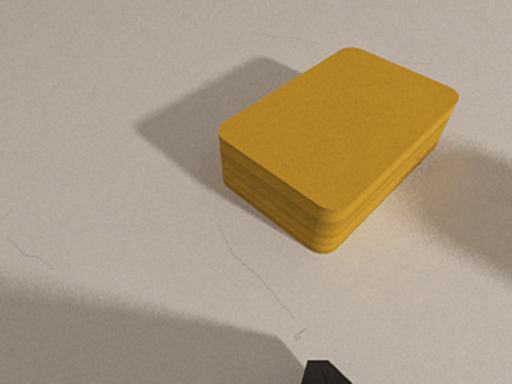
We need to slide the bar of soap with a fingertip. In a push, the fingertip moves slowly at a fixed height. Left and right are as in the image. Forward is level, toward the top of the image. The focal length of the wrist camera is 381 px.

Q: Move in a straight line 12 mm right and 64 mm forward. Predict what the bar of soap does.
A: It slides along with almost no turn.

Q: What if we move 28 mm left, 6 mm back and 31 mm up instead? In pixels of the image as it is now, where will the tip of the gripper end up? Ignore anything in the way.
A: (205, 359)

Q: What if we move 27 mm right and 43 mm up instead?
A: (476, 308)
